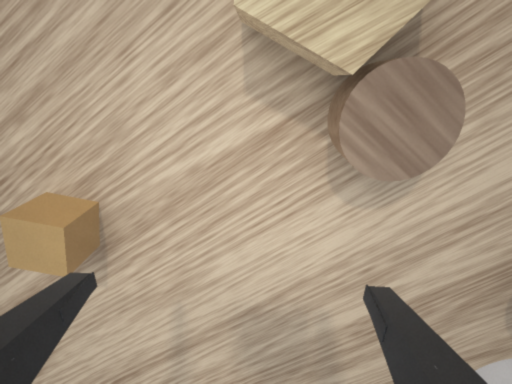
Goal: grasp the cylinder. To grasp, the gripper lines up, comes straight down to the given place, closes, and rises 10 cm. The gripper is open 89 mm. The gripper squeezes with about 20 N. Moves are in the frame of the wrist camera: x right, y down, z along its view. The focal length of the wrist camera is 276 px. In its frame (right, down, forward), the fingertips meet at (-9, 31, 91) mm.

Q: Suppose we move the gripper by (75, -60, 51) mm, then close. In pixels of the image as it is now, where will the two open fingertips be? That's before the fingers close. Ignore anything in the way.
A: (297, 132) and (471, 138)

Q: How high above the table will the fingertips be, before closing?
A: 7 mm

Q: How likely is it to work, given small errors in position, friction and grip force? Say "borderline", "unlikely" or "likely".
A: likely
